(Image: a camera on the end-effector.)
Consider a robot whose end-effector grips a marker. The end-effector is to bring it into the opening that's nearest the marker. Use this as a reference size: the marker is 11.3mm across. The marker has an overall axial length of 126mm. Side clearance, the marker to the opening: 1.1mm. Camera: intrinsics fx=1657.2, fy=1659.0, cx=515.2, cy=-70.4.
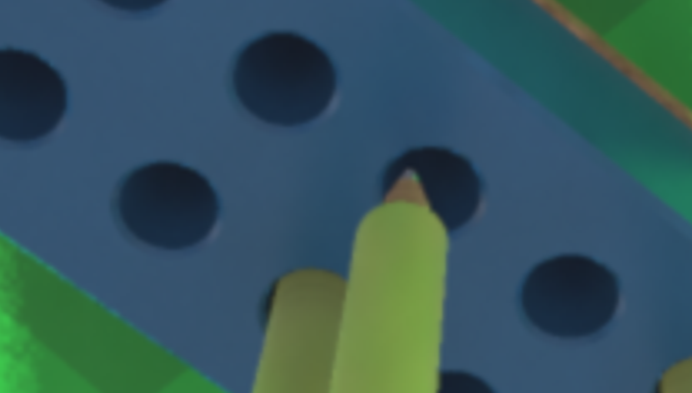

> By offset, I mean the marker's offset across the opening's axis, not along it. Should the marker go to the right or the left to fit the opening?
It should go to the right.
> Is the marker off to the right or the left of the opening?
It's off to the left.
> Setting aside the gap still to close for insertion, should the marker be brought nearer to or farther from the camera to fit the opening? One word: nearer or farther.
farther
